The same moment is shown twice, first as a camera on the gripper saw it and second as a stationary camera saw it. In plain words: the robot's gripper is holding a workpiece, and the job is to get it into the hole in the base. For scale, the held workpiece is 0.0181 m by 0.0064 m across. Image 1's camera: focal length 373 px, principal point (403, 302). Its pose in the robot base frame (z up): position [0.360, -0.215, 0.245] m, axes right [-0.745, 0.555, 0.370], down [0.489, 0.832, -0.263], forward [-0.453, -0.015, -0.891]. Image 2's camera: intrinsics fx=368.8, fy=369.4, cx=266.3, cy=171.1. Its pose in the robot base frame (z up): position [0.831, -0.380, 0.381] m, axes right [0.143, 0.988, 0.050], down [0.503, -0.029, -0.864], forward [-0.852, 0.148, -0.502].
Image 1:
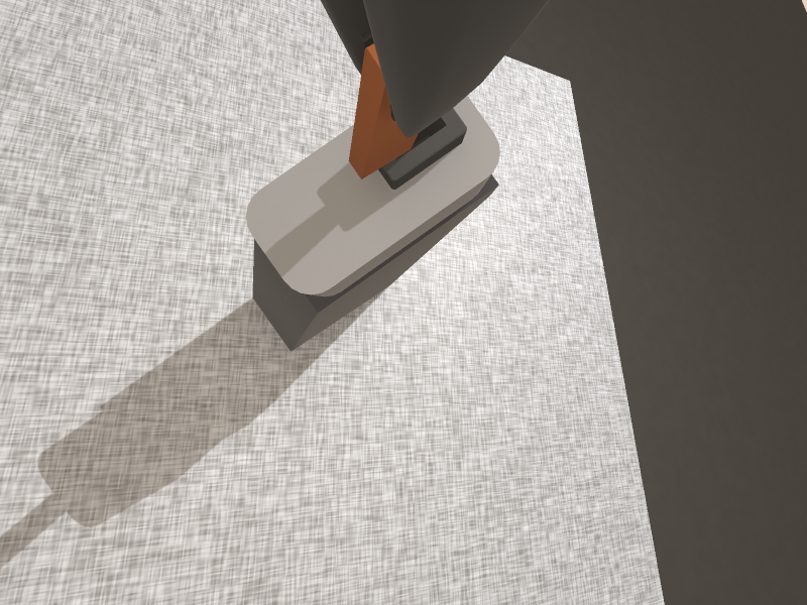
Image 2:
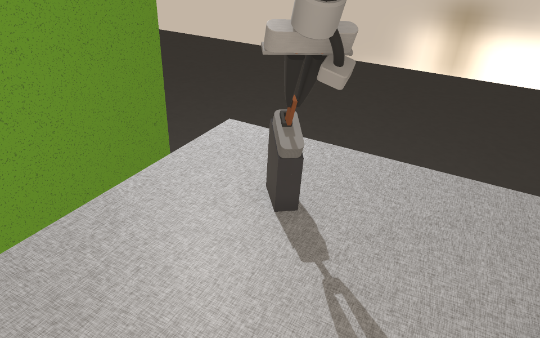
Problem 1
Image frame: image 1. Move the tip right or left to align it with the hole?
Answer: right
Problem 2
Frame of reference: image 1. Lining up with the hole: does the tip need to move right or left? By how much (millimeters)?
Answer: right, 10.5 mm
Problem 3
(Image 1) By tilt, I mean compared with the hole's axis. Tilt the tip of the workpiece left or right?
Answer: Right
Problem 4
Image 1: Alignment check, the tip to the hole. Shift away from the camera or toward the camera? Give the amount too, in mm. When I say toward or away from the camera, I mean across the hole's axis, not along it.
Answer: away, 7.6 mm
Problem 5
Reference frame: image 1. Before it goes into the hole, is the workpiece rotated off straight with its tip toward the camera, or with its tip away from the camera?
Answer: It's rotated with its tip toward the camera.
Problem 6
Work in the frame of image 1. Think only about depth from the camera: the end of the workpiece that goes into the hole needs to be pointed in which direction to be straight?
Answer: Away from the camera
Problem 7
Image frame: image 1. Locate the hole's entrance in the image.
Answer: (415, 133)
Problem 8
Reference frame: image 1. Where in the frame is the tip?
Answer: (380, 155)
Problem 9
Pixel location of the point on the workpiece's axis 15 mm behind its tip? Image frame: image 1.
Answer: (388, 129)
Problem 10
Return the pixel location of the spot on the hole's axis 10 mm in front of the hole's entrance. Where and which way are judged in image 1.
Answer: (417, 116)
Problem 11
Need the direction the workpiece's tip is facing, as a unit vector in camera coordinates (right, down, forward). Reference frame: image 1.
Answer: [-0.21, 0.06, 0.98]
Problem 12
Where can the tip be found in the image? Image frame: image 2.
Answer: (288, 121)
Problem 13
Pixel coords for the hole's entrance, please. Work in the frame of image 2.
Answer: (286, 116)
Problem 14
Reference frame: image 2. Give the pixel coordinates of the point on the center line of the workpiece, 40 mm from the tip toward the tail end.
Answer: (293, 101)
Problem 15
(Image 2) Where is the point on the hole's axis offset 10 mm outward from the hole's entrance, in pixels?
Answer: (287, 112)
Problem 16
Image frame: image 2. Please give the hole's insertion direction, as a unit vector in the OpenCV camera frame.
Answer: [-0.12, 0.56, 0.82]
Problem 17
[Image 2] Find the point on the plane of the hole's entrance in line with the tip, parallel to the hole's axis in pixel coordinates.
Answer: (287, 122)
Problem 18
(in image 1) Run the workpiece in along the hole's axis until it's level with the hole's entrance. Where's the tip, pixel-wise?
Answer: (380, 158)
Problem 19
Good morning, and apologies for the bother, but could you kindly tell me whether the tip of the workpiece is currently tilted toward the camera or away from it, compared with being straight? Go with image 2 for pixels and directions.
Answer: Toward
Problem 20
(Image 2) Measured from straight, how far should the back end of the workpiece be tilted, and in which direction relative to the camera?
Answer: 11°, toward the camera
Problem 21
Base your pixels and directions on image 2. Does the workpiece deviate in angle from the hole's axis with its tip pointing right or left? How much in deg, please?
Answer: 0°
